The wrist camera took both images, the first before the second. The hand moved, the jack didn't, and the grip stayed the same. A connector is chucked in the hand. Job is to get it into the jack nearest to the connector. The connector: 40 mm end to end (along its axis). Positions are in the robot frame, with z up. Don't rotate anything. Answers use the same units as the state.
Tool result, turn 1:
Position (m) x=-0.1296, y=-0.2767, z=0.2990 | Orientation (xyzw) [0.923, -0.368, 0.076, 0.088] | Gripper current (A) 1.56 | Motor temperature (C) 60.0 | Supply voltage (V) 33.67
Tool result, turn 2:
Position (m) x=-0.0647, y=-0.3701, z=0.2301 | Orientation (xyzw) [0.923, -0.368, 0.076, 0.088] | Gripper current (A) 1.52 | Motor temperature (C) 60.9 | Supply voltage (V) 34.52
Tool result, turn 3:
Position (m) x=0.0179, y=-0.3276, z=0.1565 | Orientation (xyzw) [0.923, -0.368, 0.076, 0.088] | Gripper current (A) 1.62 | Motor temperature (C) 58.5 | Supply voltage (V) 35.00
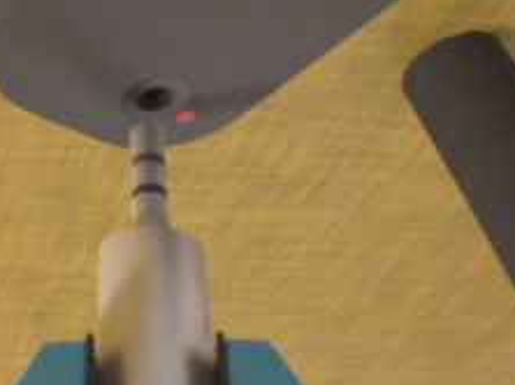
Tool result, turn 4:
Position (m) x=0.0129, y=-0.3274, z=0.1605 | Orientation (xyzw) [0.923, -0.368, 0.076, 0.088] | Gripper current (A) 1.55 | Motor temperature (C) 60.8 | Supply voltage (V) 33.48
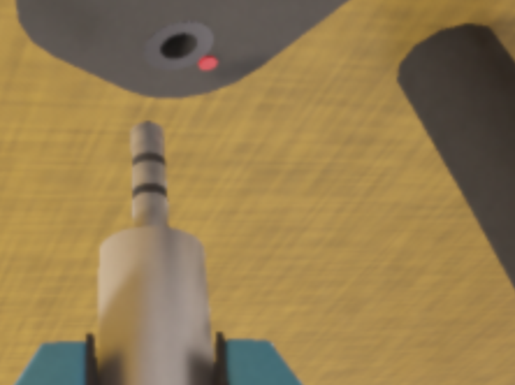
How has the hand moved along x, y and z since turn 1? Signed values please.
x=0.1425, y=-0.0507, z=-0.1385
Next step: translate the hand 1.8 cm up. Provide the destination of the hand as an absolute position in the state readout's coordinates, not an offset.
x=0.0129, y=-0.3274, z=0.1785
